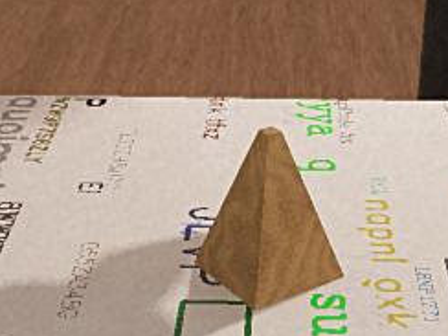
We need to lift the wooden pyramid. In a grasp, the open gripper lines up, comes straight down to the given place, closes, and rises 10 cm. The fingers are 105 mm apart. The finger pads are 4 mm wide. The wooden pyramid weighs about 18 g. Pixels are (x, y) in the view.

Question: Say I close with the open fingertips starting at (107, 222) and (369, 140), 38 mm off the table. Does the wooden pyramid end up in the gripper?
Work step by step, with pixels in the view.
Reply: Way in: clear.
The fingers overlap it by 15 mm from their tips.
Width at the pads: 13 mm
Once gripped, the pads press on it about 15° from head-on.
Weight: about 18 g
Center of mass: (268, 231), 0 mm horizontally from the middle of where it's gripped
The pads can hold that.
Answer: Yes.
